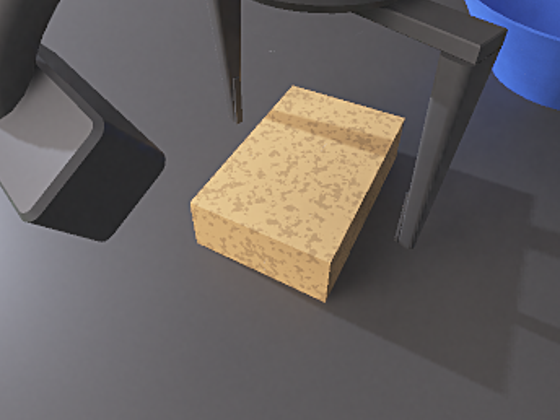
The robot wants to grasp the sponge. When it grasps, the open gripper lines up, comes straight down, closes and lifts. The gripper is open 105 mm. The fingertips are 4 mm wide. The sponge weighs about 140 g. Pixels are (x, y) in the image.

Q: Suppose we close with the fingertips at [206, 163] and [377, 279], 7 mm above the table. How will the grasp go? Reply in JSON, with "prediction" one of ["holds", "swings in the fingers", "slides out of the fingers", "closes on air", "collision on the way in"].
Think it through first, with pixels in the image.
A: Way in: clear.
The fingers overlap it by 21 mm from their tips.
Width at the pads: 66 mm
Once gripped, the pads press on it about 10° from head-on.
Weight: about 140 g
Center of mass: [306, 177], 22 mm horizontally from the middle of where it's gripped
The pads can hold that.
Answer: {"prediction": "holds"}
